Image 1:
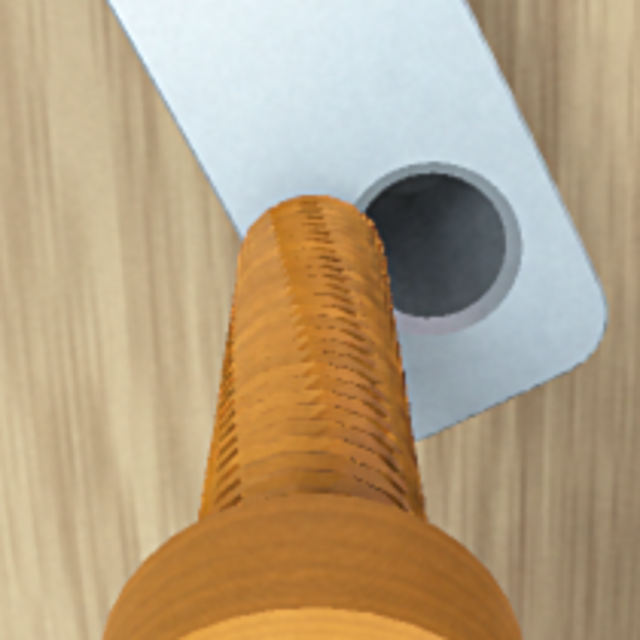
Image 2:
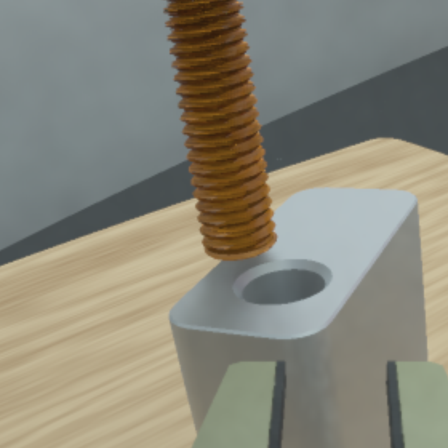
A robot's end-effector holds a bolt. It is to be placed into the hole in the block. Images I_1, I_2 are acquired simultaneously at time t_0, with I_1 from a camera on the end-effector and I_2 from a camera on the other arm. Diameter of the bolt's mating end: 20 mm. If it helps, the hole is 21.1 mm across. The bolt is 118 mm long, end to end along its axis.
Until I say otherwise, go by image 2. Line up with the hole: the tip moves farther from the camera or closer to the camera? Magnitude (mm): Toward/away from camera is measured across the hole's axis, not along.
closer, 13.6 mm
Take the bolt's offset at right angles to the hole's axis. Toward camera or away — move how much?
13.6 mm toward the camera.
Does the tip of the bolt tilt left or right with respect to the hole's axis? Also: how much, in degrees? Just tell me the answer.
0°
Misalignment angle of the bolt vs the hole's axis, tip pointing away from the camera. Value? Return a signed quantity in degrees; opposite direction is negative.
0
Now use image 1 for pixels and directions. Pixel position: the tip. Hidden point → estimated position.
(312, 263)
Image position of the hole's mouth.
(431, 250)
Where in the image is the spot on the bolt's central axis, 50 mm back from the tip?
(312, 409)
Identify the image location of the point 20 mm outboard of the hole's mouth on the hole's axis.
(443, 297)
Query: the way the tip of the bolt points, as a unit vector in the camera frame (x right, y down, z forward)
[0.00, -0.43, 0.90]
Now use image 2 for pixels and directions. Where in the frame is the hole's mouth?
(282, 280)
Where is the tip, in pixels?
(240, 245)
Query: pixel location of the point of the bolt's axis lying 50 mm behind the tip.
(210, 57)
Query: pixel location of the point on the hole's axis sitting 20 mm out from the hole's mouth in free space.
(271, 206)
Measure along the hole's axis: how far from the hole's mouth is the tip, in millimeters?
5.4 mm
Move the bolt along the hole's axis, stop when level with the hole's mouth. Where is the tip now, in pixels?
(243, 264)
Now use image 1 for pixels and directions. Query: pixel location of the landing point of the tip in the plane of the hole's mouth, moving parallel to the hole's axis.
(312, 251)
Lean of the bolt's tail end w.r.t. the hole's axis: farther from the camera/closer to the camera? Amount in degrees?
0°
